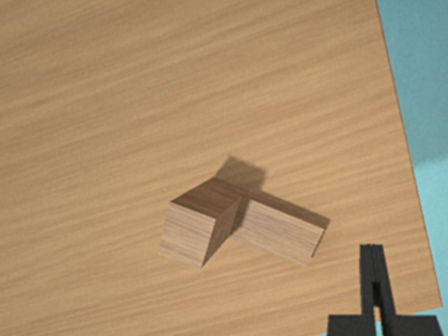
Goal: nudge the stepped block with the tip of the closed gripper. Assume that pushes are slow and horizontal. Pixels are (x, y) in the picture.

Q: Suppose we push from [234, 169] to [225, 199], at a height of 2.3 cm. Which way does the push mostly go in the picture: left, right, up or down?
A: down

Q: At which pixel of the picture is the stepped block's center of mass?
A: [234, 223]

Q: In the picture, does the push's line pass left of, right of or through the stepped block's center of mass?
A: Left of it

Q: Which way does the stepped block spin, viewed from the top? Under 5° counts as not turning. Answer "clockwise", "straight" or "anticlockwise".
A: anticlockwise
